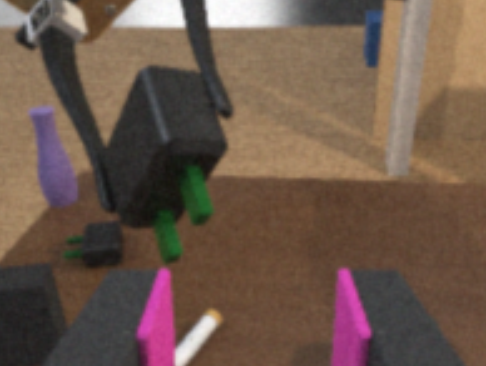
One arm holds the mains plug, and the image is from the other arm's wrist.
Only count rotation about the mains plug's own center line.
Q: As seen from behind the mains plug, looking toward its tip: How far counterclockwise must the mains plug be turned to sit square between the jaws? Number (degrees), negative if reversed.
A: 26
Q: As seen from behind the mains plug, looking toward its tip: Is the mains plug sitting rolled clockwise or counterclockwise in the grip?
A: Clockwise
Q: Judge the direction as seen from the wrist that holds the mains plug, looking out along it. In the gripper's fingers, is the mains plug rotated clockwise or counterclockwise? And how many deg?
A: 26 degrees clockwise
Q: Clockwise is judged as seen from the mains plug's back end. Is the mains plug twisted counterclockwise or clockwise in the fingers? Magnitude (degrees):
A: 26 degrees clockwise
